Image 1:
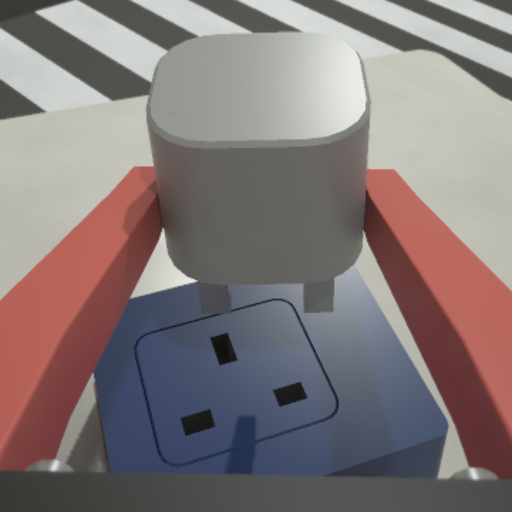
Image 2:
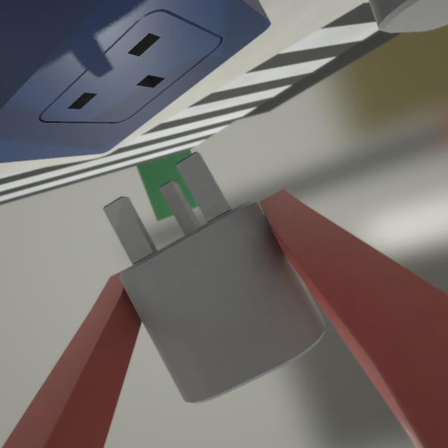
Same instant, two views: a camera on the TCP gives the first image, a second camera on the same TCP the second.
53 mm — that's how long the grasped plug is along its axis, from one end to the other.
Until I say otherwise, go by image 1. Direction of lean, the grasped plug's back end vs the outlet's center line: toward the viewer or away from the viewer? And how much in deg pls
2° toward
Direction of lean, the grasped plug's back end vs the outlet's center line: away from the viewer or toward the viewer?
toward
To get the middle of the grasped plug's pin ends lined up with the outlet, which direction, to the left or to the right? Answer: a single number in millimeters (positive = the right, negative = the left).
-8.8
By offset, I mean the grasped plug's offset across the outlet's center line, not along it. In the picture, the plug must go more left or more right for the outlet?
More left
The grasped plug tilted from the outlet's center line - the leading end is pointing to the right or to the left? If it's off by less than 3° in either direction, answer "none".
none
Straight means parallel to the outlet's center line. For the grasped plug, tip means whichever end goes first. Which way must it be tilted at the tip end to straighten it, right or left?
left
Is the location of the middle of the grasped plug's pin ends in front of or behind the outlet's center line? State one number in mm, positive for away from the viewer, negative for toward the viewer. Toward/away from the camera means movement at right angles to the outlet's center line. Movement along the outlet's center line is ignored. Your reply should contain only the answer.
+7.9
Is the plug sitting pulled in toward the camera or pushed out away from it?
Pushed out away from the camera, 7.9 mm.
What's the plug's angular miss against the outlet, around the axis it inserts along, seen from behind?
19 degrees clockwise
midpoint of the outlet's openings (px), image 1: (232, 373)
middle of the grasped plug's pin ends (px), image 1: (267, 273)
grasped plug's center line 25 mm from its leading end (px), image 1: (263, 192)
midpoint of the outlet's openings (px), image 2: (134, 78)
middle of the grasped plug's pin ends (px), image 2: (160, 182)
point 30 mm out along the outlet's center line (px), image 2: (189, 182)
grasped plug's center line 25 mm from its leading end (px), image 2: (204, 261)
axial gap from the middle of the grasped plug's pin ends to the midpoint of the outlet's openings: 25.2 mm
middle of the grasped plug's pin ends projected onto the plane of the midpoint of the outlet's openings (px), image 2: (119, 103)
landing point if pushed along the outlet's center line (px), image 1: (268, 344)
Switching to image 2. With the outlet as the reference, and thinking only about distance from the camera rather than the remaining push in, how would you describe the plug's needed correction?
Closer to the camera
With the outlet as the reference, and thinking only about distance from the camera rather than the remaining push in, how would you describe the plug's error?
Further from the camera than the target
